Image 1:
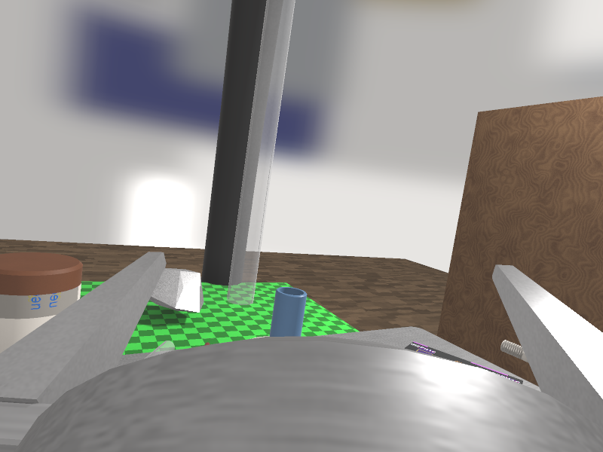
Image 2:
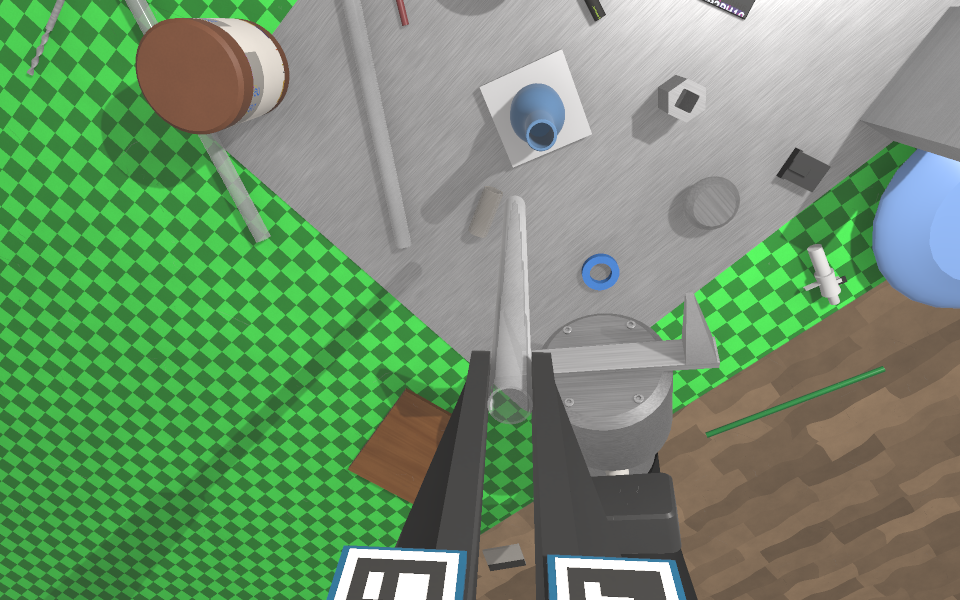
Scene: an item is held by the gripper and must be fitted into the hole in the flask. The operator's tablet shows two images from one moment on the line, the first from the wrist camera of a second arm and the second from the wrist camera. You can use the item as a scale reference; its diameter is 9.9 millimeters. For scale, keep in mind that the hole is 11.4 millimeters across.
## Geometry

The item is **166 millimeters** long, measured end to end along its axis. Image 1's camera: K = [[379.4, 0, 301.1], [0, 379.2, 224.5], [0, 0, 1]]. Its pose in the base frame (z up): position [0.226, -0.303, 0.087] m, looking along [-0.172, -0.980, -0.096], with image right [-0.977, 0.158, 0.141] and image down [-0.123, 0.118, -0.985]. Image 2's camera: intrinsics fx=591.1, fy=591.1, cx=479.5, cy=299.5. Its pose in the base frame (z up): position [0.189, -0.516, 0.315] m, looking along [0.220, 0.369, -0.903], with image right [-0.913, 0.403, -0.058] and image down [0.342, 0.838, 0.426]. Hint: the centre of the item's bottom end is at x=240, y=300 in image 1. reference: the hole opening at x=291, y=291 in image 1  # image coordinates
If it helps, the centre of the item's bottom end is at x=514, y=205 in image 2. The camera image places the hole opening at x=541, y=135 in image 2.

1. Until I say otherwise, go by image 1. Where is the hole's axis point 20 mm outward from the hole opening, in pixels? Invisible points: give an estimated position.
x=297, y=247
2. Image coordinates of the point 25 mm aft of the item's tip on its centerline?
x=248, y=235
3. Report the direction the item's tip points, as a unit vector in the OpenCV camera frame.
[-0.14, 0.99, 0.08]
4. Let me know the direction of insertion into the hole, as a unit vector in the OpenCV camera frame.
[-0.14, 0.99, 0.10]
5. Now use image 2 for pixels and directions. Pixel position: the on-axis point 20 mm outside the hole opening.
x=543, y=143
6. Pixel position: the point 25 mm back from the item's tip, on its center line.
x=514, y=221
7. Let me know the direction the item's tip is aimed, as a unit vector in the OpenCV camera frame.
[0.06, -0.41, 0.91]
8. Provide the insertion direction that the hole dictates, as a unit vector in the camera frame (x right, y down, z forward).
[0.06, -0.43, 0.90]
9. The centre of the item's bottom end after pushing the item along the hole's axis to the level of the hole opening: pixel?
x=514, y=205
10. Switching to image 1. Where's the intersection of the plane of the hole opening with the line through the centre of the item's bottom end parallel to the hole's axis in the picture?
x=239, y=304
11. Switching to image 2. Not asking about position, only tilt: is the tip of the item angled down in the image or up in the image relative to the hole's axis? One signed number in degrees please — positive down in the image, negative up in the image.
1
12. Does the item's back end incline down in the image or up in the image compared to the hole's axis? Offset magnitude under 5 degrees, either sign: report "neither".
neither
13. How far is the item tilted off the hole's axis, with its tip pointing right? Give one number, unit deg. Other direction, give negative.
0
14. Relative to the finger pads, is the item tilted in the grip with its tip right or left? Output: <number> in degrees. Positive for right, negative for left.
0
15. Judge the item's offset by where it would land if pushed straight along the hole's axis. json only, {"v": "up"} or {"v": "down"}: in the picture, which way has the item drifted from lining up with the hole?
{"v": "down"}
